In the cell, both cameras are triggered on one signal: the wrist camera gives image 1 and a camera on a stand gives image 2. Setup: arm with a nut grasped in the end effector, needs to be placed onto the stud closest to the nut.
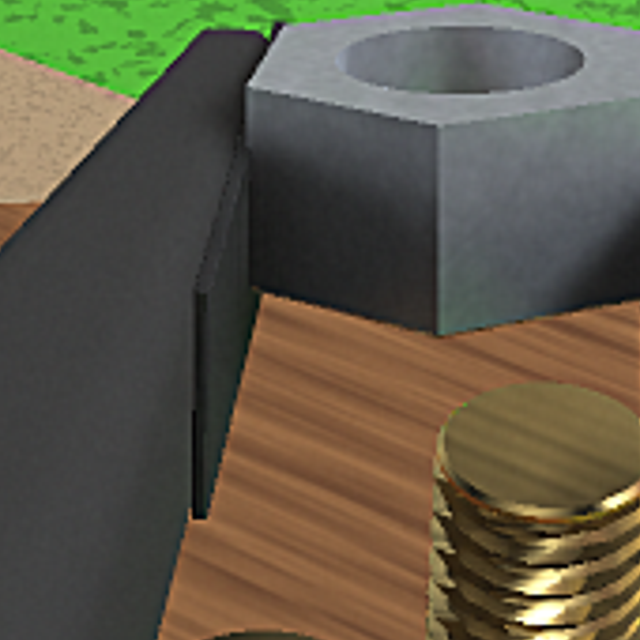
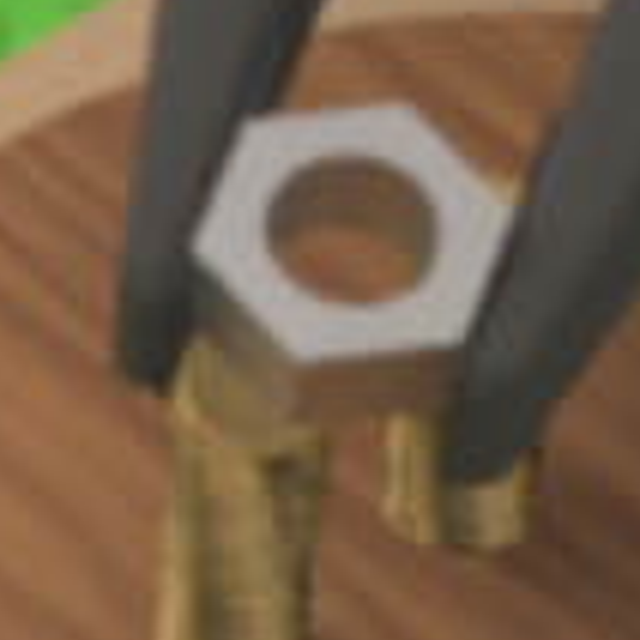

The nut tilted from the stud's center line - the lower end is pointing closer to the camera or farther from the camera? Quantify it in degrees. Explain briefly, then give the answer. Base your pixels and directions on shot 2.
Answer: Lower end at [341, 303]
10 mm back along its center line: [352, 231]
If it were straight, that would be at [352, 208]
The difference has a component of 21.0 px closer to the camera
At about 10.69 px/mm, that's 21.0 / 10.69 = 2.0 mm
Its rear end leans asin(2.0 / 10) = 12° that way, so its lower end points farther from the camera
So: farther, 12°
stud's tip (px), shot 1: [548, 442]
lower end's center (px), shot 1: [459, 255]
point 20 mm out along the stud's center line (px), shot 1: [574, 99]
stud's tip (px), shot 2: [259, 387]
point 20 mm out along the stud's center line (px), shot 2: [278, 202]
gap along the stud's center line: 11.1 mm
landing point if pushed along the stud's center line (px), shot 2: [329, 403]
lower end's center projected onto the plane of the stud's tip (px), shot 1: [448, 441]
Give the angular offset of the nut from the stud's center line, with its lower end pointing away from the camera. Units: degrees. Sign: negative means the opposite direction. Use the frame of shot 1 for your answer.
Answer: -11
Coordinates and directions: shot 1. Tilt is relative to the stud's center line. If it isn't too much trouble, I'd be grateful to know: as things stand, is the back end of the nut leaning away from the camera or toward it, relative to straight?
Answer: Away
